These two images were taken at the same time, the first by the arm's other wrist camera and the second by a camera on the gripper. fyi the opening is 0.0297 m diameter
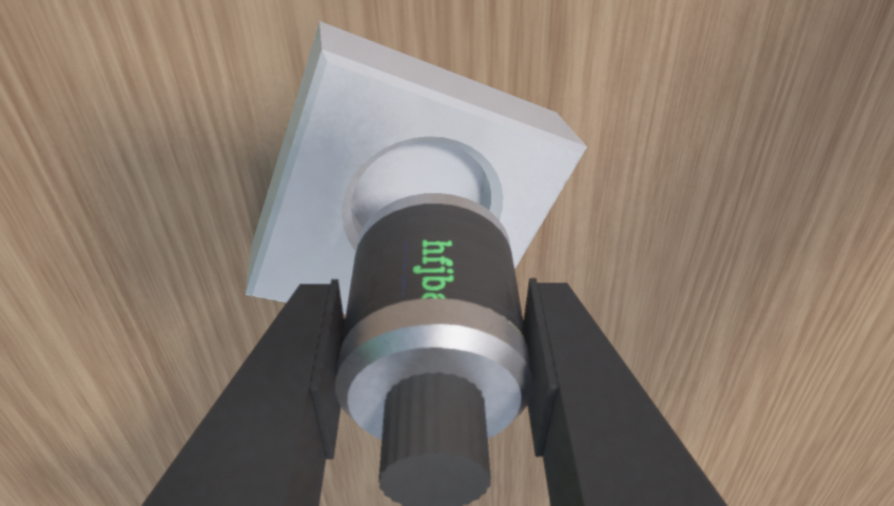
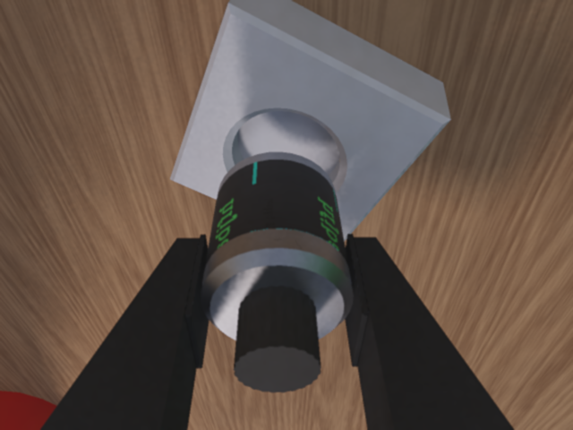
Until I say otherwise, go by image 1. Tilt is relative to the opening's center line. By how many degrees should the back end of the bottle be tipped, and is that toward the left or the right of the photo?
11°, toward the right.
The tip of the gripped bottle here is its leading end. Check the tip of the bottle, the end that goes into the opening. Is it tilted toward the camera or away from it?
Toward the camera
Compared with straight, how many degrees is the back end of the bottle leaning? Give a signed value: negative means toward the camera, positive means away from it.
+2°
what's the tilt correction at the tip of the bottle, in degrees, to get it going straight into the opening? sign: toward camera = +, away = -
-2°
